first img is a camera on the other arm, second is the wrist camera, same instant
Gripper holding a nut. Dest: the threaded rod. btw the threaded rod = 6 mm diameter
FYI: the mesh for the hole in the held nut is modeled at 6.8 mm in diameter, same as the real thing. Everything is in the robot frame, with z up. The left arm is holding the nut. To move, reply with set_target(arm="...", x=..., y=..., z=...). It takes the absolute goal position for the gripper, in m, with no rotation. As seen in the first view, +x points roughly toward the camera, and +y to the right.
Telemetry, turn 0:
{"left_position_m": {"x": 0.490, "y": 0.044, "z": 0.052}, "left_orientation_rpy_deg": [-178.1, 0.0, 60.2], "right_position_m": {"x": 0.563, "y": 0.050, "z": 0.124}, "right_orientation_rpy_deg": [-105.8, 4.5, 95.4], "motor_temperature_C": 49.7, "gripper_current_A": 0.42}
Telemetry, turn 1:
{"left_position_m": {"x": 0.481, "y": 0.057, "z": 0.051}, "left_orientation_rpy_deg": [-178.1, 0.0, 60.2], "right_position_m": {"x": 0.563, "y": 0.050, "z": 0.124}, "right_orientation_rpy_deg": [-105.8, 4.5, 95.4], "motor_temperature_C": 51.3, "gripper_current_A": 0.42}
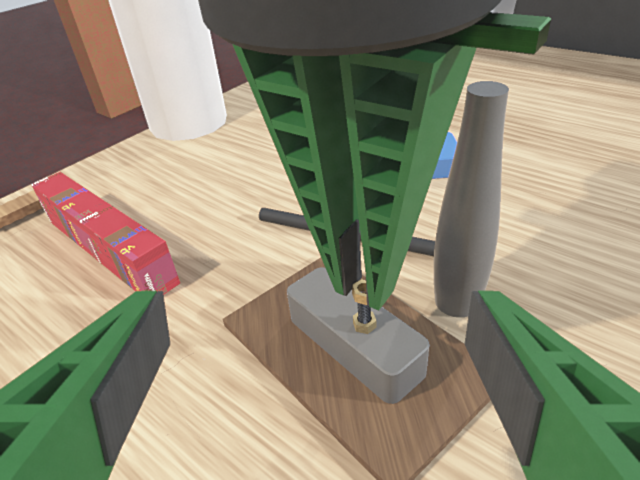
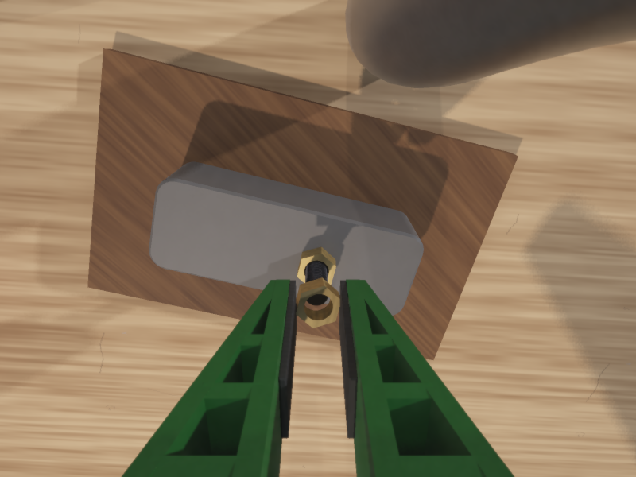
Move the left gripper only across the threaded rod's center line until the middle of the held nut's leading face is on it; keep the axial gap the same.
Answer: set_target(arm="left", x=0.481, y=0.057, z=0.051)
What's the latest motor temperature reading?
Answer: 51.3 C
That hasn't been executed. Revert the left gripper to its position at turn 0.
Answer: set_target(arm="left", x=0.490, y=0.044, z=0.052)
